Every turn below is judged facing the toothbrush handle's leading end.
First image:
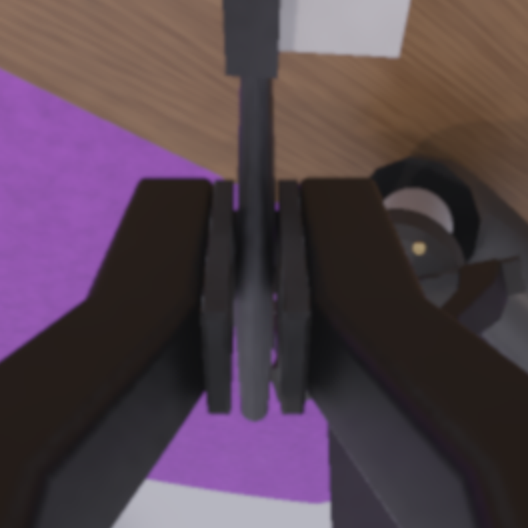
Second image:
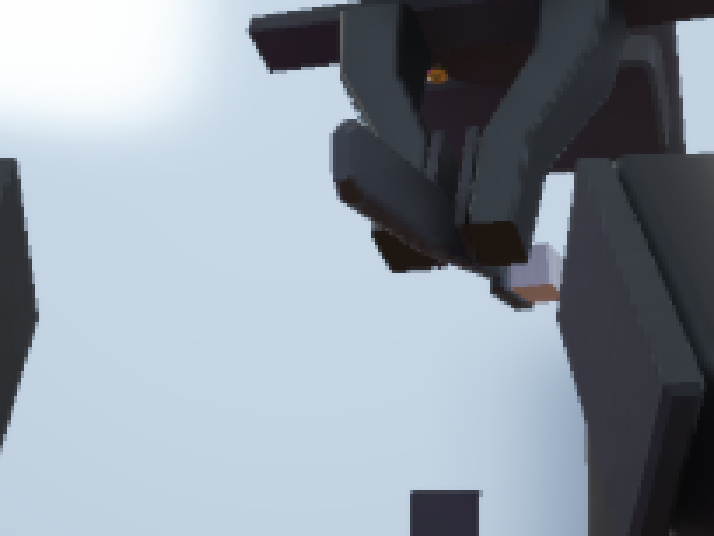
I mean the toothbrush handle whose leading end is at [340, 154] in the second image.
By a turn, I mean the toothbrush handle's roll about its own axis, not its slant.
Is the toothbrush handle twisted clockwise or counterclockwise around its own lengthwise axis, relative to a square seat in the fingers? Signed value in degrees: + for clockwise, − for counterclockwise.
-4
